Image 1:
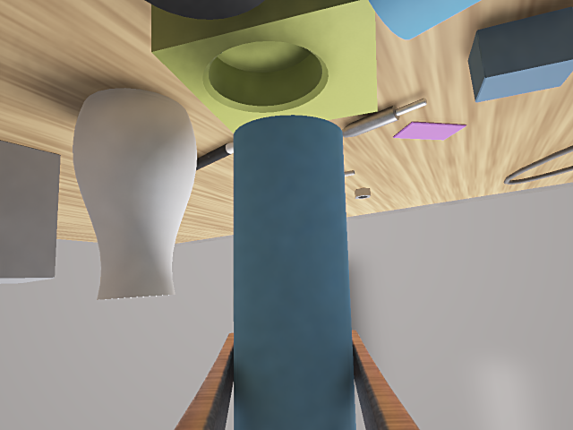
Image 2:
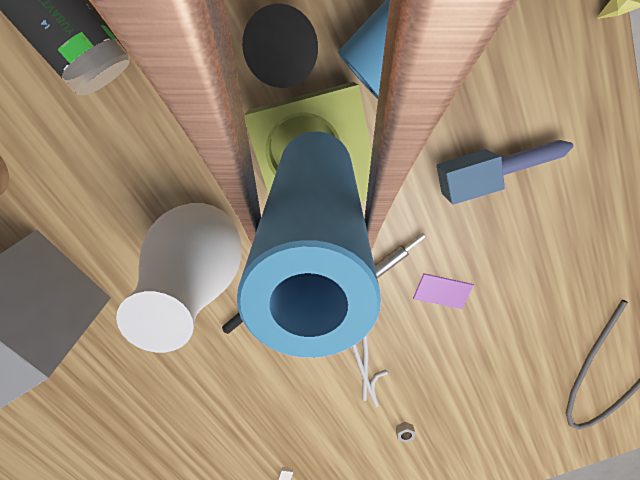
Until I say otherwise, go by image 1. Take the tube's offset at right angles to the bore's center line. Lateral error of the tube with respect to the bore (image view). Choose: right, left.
Right
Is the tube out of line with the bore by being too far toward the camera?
No
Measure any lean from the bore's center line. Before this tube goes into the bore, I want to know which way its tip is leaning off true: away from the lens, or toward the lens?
Toward the lens
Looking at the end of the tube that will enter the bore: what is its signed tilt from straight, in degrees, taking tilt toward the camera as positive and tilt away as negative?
2°
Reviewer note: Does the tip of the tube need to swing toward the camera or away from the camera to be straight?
The tip needs to swing 2° away from the camera.
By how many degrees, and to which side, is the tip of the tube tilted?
3° to the right
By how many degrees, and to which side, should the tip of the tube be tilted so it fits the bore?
3° to the left
